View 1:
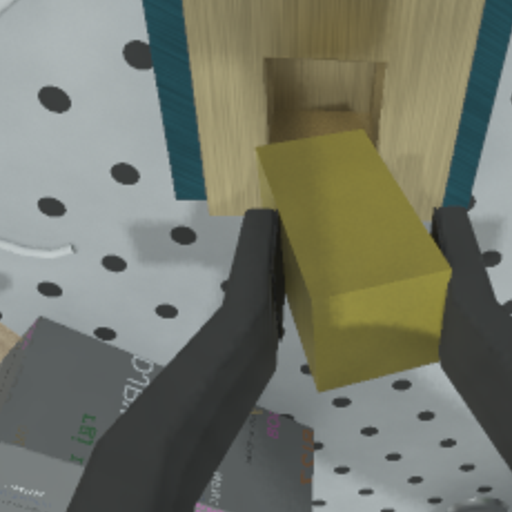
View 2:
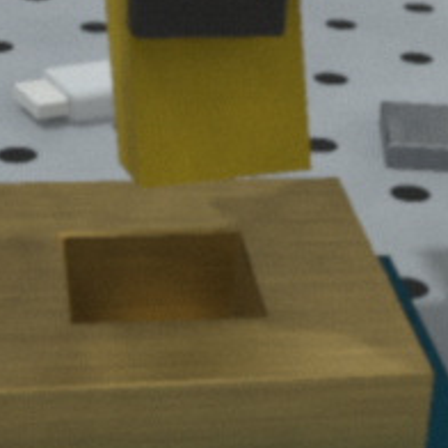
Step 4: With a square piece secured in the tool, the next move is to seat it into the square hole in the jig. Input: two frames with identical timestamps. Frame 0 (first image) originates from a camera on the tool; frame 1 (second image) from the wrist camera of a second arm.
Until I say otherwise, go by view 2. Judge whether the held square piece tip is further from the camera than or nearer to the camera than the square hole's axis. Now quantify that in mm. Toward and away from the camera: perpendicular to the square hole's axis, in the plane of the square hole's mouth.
2 mm nearer
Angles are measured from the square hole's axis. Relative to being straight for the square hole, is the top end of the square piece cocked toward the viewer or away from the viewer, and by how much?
Away from the viewer, 14.9°
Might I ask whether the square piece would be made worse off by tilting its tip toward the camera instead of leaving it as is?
Yes
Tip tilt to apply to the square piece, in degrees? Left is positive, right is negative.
+7.0°
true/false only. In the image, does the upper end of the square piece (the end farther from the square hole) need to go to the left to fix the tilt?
false
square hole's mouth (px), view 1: [324, 113]
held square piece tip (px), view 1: [312, 183]
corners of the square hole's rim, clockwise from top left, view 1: [265, 58], [386, 64], [375, 160], [268, 157]
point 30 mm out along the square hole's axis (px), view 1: [323, 181]
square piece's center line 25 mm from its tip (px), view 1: [339, 241]
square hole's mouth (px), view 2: [159, 272]
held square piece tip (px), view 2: [211, 166]
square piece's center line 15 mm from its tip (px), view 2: [204, 78]
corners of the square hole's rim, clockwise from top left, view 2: [62, 233], [236, 229], [263, 315], [71, 322]
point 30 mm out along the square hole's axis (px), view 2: [165, 113]
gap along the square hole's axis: 21 mm
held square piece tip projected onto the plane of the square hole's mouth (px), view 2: [205, 279]
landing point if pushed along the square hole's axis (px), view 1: [313, 136]
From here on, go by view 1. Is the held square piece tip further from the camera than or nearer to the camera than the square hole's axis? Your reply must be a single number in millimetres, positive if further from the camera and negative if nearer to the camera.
8
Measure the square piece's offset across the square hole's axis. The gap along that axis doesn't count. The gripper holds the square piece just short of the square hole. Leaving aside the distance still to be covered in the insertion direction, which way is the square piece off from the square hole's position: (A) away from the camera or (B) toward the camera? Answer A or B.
A
